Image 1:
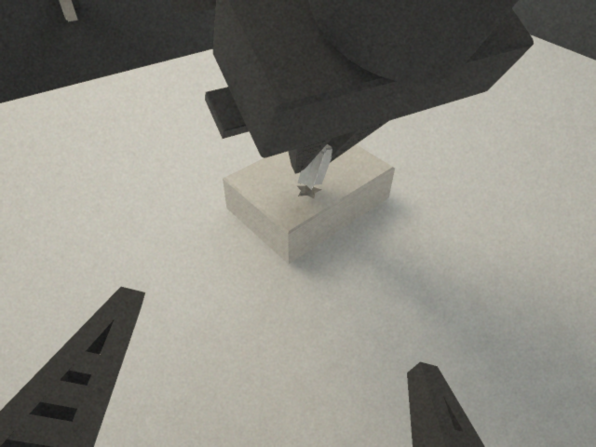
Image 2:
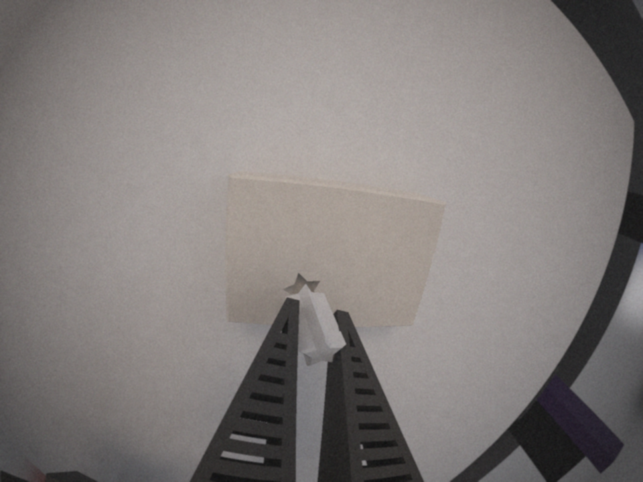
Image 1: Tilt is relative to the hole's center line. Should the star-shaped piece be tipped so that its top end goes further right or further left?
left

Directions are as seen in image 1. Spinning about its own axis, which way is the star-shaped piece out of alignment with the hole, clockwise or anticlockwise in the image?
It's out clockwise.

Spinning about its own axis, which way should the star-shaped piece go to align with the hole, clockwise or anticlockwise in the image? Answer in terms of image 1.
It should go anticlockwise.
